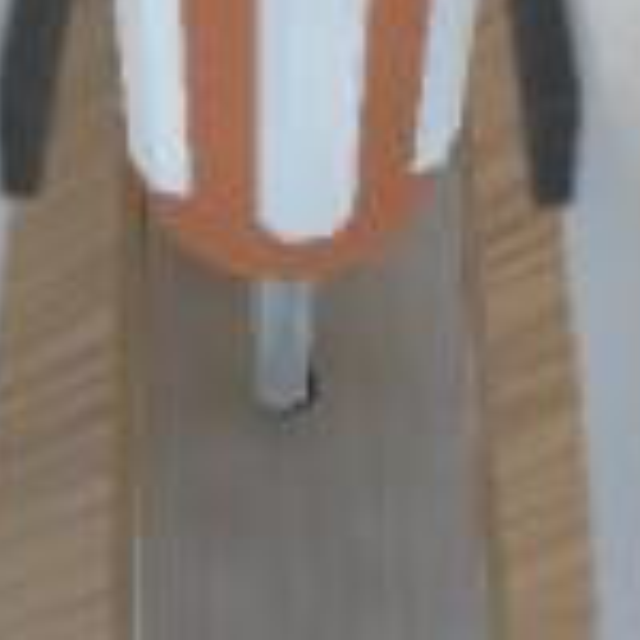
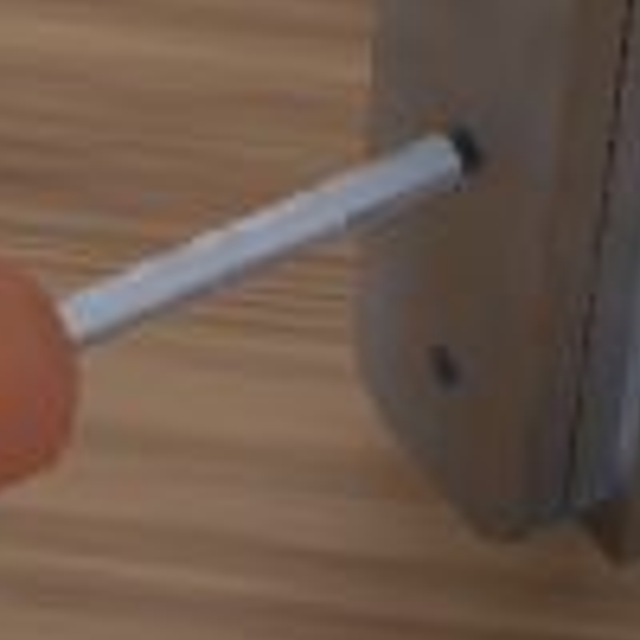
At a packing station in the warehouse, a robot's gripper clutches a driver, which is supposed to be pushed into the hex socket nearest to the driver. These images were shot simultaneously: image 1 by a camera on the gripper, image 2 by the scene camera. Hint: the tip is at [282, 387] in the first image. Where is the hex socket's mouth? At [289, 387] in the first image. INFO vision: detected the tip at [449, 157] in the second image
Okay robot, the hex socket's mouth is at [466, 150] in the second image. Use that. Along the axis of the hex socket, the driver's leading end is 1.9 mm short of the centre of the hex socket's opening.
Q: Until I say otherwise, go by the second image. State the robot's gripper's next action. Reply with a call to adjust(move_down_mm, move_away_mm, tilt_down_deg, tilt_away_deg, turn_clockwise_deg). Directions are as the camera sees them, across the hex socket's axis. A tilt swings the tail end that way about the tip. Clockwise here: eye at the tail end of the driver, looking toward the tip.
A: adjust(0.0, 0.9, 0, 0, -2)
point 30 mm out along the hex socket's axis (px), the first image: [294, 198]
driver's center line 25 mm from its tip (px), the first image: [285, 233]
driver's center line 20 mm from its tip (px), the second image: [207, 264]
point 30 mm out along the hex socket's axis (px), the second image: [102, 310]
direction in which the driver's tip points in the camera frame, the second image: [0.87, -0.36, 0.33]
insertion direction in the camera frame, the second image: [0.87, -0.36, 0.33]
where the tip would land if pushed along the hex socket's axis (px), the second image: [471, 147]
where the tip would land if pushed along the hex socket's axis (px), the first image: [282, 397]
